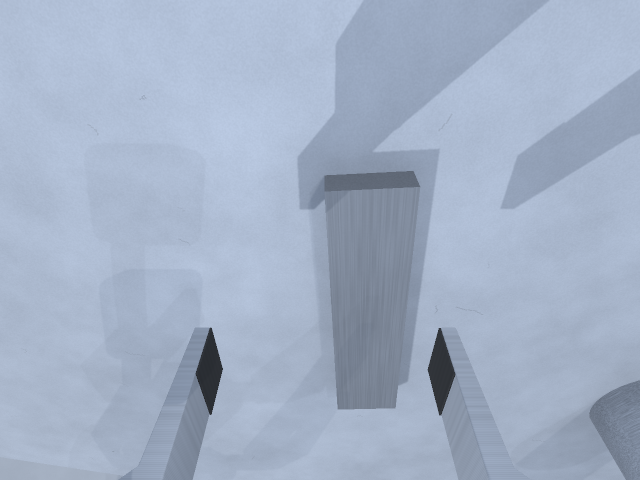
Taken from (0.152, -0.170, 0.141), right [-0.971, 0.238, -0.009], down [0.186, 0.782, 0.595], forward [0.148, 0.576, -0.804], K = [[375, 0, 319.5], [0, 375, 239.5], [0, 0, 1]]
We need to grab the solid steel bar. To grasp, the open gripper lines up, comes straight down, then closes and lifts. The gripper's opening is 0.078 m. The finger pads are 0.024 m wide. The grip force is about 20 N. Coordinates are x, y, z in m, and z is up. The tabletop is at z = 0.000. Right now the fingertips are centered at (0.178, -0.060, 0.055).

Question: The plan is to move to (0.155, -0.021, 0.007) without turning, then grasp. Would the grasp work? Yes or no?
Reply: Yes

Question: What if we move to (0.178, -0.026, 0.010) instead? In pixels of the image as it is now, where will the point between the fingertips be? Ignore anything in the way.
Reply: (340, 316)

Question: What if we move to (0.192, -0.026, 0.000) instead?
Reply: (314, 308)

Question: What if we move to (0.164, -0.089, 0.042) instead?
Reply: (345, 259)

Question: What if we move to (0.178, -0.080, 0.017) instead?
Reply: (313, 244)

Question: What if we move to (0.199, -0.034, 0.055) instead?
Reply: (288, 395)

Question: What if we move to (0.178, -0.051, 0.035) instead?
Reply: (329, 323)

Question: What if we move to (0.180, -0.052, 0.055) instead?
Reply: (324, 363)
